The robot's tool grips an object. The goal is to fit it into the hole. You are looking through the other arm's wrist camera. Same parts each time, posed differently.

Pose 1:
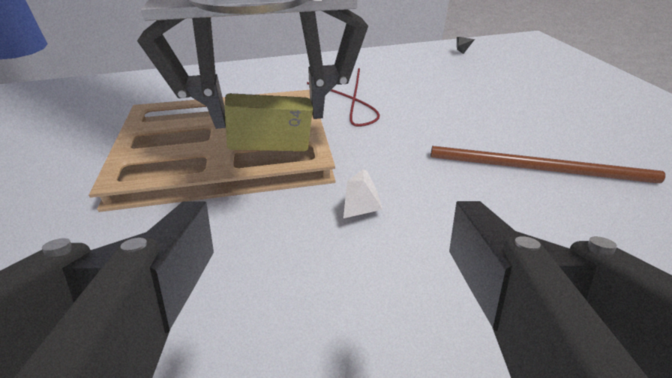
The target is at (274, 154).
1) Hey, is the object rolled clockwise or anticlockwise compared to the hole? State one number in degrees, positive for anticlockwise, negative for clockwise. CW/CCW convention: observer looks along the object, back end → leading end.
0
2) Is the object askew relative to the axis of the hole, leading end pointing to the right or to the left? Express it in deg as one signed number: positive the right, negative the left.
-9
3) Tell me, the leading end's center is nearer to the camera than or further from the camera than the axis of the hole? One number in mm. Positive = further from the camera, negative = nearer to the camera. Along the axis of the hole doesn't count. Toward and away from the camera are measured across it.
2.7
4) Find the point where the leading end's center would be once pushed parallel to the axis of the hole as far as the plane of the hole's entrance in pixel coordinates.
(269, 152)

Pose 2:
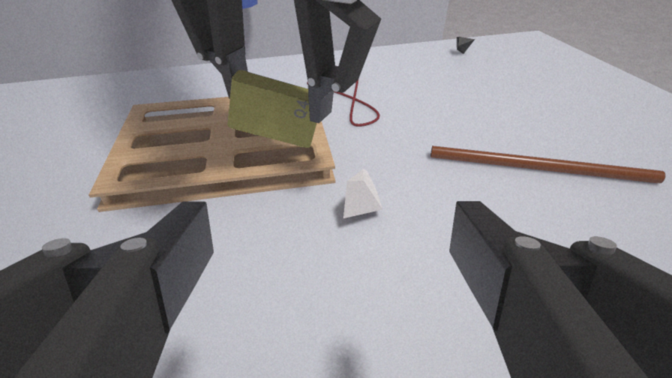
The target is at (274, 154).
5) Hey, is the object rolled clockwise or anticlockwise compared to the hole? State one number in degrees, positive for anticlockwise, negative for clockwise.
-14
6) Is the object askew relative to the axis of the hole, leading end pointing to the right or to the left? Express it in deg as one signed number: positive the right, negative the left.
-16
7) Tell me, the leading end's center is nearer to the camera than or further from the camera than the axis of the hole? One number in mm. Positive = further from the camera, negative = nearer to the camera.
-4.4
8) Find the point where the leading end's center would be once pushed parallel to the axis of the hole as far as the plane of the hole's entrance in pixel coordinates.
(274, 157)

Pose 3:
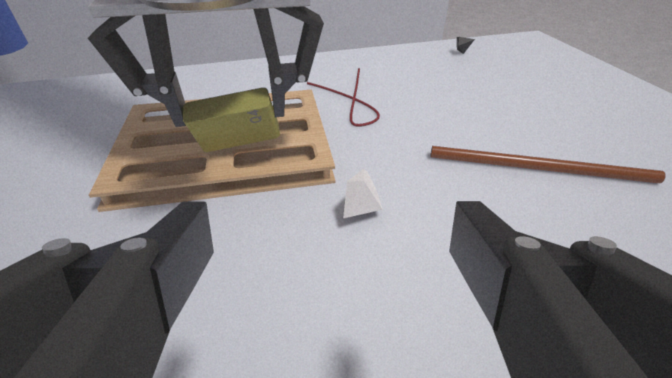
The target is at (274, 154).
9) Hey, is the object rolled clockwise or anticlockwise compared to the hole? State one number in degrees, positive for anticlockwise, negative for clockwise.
0
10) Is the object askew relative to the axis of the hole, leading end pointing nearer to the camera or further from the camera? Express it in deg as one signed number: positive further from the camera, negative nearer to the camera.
19
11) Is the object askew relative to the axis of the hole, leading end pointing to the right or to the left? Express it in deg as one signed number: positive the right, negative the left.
9
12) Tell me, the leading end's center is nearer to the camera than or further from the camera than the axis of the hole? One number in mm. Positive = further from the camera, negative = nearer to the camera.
14.8
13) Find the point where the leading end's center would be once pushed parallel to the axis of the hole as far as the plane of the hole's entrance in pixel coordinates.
(243, 147)

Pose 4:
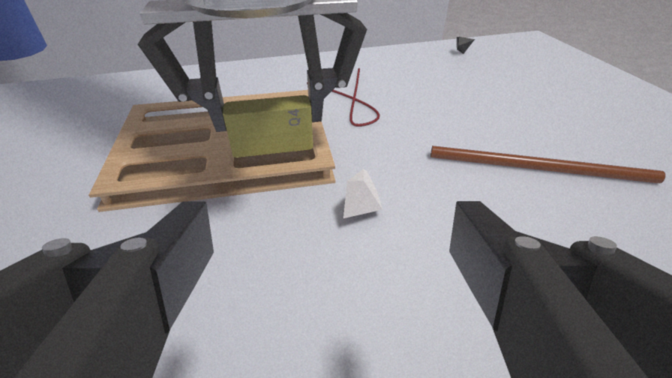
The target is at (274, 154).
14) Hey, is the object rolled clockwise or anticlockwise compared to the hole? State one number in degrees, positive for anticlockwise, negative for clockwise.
0
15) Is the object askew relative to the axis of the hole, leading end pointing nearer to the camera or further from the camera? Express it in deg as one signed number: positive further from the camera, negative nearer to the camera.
0
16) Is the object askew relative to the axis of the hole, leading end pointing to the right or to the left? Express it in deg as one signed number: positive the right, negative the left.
0
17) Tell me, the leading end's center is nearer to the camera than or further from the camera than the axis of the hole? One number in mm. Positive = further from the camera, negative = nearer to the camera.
0.0
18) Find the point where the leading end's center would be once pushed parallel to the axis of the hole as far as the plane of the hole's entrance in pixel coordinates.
(274, 154)

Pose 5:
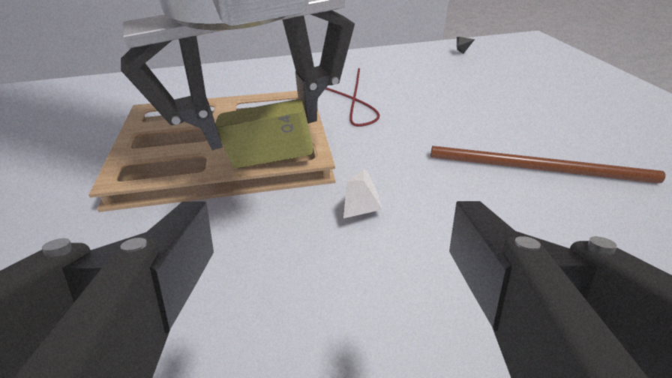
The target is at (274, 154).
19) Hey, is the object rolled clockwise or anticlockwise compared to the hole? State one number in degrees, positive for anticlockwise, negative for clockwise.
-6
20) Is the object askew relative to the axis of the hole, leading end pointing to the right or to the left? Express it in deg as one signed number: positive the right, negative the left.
9
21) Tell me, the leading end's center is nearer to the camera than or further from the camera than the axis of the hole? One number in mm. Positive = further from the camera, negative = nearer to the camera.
-9.4
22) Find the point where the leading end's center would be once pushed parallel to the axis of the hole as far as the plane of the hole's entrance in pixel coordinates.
(274, 162)

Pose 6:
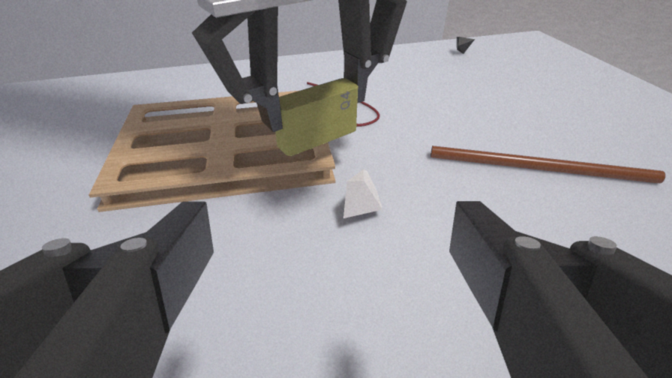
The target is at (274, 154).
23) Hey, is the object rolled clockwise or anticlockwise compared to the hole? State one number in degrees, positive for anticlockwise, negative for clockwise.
24
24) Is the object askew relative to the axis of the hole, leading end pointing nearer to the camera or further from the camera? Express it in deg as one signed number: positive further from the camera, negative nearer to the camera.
0
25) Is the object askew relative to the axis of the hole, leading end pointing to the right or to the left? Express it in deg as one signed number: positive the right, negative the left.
0
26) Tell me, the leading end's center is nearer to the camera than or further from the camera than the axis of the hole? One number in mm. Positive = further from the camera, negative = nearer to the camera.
-8.1
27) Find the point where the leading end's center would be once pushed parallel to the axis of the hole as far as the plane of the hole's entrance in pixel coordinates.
(318, 157)

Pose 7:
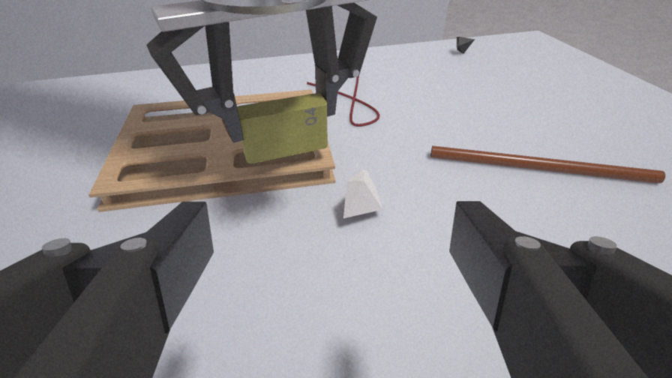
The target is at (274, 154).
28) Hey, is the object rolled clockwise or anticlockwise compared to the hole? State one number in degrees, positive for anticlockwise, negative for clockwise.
9
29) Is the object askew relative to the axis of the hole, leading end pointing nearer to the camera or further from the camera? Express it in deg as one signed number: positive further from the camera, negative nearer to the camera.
0
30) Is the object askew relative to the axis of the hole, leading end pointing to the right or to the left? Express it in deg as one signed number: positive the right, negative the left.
0
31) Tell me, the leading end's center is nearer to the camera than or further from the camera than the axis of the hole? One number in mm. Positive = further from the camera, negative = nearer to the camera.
-10.6
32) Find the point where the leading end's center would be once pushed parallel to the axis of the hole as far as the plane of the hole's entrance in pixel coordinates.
(287, 161)

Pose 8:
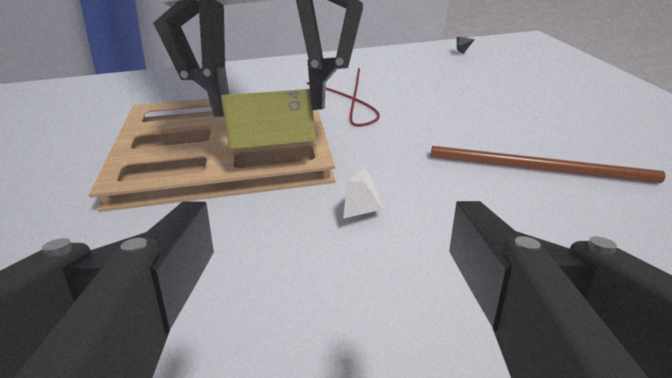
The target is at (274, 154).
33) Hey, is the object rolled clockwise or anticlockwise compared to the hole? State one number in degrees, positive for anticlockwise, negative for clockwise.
-1
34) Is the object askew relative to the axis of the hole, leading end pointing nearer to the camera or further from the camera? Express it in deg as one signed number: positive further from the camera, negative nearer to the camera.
-26
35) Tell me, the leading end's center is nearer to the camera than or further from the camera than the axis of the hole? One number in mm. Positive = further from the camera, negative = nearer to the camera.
-13.4
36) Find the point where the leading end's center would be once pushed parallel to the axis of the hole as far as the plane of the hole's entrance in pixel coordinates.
(276, 165)
